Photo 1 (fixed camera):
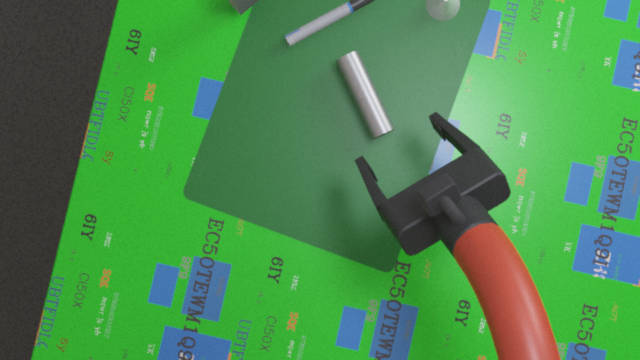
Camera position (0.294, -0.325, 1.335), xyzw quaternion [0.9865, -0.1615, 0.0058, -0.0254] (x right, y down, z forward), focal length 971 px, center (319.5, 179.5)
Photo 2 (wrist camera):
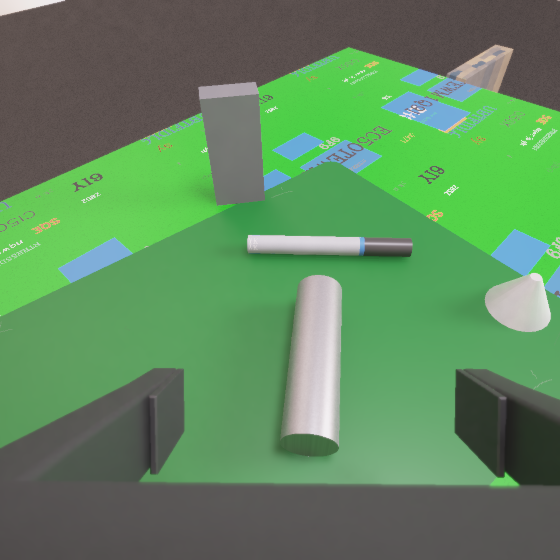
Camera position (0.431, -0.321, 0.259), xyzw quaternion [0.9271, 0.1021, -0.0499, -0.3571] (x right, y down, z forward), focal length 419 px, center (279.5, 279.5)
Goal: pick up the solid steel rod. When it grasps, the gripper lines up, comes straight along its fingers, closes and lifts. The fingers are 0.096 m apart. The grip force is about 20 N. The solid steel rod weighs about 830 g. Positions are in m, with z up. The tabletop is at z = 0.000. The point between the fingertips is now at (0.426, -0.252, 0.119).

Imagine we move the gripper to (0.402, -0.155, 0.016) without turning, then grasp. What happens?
It's held firmly, and lifts cleanly.
